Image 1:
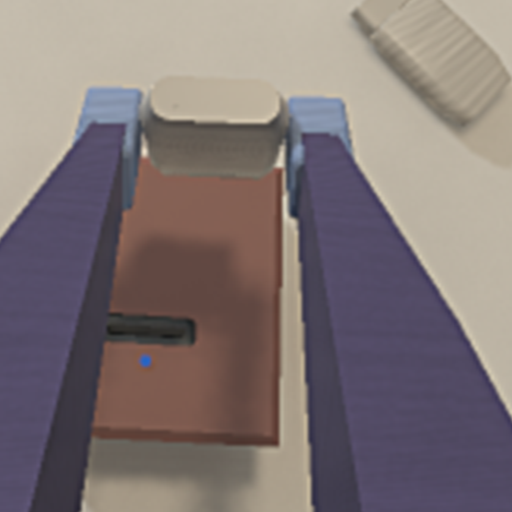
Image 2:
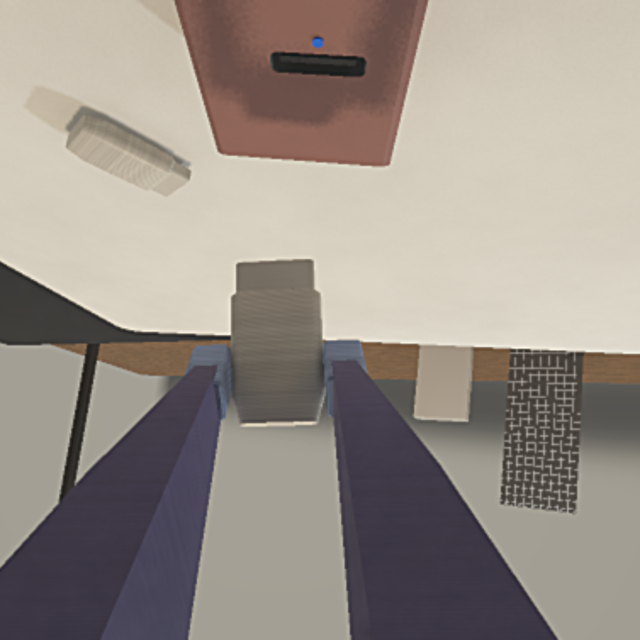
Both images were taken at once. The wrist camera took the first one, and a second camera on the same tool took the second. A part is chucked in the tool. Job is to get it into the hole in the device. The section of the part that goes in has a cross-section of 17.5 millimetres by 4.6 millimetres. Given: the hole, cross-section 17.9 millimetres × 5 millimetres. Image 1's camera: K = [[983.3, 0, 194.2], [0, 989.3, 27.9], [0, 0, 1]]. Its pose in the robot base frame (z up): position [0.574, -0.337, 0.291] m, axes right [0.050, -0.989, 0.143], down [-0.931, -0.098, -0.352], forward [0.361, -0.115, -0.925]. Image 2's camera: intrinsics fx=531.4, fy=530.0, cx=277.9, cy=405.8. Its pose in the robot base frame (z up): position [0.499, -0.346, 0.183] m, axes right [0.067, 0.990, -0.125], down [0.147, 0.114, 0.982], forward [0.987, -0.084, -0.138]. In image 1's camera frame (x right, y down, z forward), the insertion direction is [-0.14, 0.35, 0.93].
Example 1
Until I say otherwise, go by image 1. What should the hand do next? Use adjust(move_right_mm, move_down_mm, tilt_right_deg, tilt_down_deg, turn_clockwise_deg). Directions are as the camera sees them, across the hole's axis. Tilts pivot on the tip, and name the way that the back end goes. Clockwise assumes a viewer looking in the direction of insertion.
adjust(-7.3, 23.8, 9, 0, 0)
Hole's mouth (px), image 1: (147, 329)
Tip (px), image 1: (212, 163)
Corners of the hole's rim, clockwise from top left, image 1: (98, 312), (197, 318), (195, 347), (96, 341)
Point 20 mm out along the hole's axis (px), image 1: (159, 321)
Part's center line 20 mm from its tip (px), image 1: (213, 132)
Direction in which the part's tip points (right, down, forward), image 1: [0.01, 0.35, 0.94]
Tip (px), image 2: (275, 264)
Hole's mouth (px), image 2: (317, 64)
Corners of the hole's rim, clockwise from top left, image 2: (269, 51), (367, 56), (365, 77), (271, 72)
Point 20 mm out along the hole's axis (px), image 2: (305, 163)
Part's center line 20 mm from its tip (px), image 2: (277, 350)
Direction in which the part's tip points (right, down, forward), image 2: [-0.02, -0.99, 0.16]
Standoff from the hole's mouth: 29.4 mm
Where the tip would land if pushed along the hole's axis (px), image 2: (291, 144)
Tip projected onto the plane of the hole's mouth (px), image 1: (187, 198)
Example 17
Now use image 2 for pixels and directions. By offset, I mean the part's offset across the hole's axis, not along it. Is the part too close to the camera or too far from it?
Too far
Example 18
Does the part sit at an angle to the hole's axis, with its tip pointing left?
Yes
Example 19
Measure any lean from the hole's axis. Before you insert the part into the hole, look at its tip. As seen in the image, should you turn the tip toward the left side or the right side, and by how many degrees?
The right side, 8 degrees
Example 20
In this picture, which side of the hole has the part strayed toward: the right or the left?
It has strayed toward the left.
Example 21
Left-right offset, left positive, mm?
3.3 mm
